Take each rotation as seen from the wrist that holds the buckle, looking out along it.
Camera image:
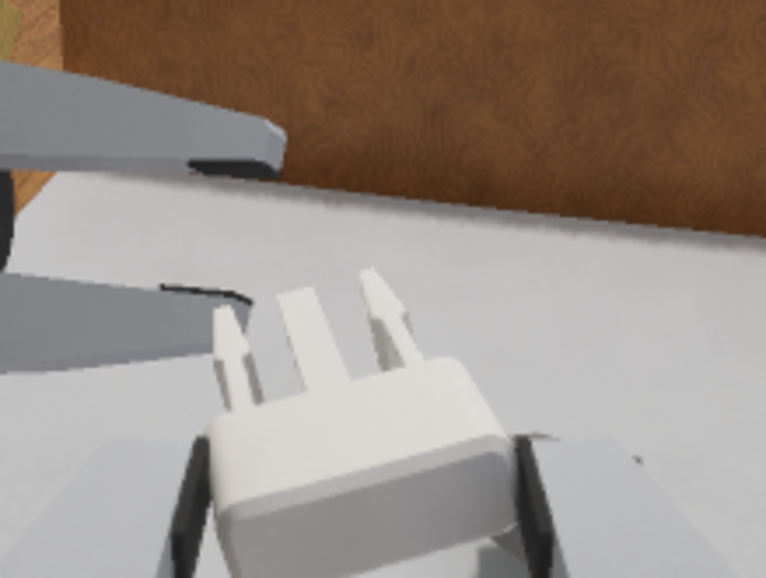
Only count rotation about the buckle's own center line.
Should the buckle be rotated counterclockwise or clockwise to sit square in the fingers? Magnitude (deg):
11.7° clockwise
